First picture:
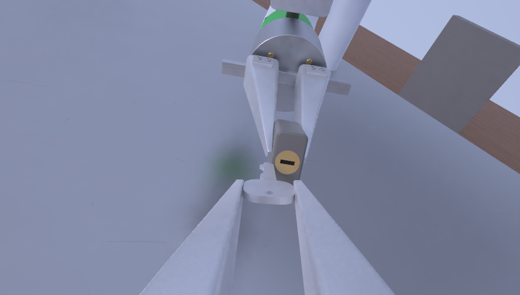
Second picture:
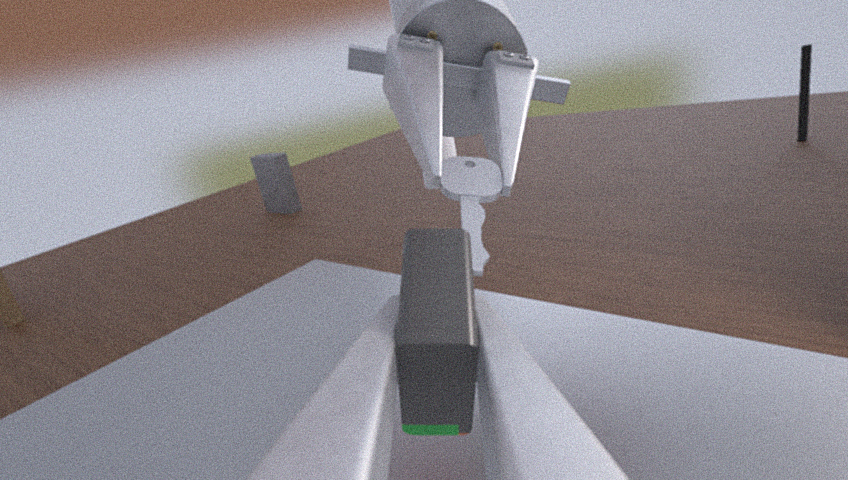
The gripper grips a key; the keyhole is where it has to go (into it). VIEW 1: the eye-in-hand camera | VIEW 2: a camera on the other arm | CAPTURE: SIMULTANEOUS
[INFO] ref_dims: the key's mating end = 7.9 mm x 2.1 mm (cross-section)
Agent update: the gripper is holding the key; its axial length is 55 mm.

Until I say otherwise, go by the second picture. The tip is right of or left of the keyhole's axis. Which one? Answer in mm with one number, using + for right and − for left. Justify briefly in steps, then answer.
Tip at (478, 273), keyhole at (437, 272)
Gap along the axis ≈ 1.9 mm
Pushed straight in, it lands at (478, 278)
Its miss has a component of 40.9 px right
Scale that way ≈ 3.54 px/mm
Offset = 40.9 / 3.54 = 11.6 mm
Answer: 11.6

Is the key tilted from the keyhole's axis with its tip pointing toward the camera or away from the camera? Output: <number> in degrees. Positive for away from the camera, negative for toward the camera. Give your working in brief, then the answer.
Tip at (478, 273)
50 mm back along its center line: (469, 168)
If it were straight, that would be at (470, 174)
The difference has a component of 6.4 px toward the camera
At about 2.34 px/mm, that's 6.4 / 2.34 = 2.7 mm
Its rear end leans asin(2.7 / 50) = 3° that way, so its tip points away from the camera
Answer: 3

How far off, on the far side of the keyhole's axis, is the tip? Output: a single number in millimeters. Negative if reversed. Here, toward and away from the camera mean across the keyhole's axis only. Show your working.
The second picture: tip at (478, 273), keyhole at (437, 272)
The first picture: tip at (266, 164), keyhole at (287, 162)
Let g be the gap along the axis, d the offset away from the second picture's camera, and s the offset to the right in the second picture
s ≈ 11.6 mm
In the second picture it looks -0.4 mm out along the axis: 0.71 g - 0.7 d + 0.04 s = -0.4
In the first picture it looks -1.8 mm out along the axis: 0.31 g + 0.85 d - 0.44 s = -1.8
Solving: g = 1.9 mm, d = 3.2 mm
Answer: 3.2

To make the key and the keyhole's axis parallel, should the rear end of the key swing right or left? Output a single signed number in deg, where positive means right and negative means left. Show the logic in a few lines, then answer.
Tip at (478, 273)
50 mm back along its center line: (469, 168)
If it were straight, that would be at (470, 174)
The difference has a component of 0.7 px left
At about 2.82 px/mm, that's 0.7 / 2.82 = 0.2 mm
Its rear end leans asin(0.2 / 50) = 0° that way
Answer: 0

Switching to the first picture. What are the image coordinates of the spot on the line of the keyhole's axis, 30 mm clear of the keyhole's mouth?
(292, 181)

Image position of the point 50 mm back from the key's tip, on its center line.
(269, 196)

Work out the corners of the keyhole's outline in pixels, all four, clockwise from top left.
(280, 159), (294, 161), (294, 165), (279, 163)

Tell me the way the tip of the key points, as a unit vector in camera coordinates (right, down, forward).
[-0.01, -0.21, 0.98]

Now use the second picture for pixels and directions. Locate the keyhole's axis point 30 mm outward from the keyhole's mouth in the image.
(437, 206)

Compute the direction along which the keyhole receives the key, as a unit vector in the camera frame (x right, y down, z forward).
[-0.02, 0.66, -0.75]

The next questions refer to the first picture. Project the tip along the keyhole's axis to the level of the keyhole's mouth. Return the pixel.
(265, 163)
